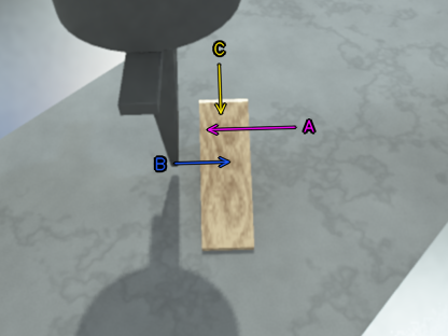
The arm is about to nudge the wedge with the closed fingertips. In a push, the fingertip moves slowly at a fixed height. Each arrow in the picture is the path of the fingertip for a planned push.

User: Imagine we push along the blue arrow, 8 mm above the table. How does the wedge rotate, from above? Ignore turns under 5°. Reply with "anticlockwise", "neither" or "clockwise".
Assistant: clockwise
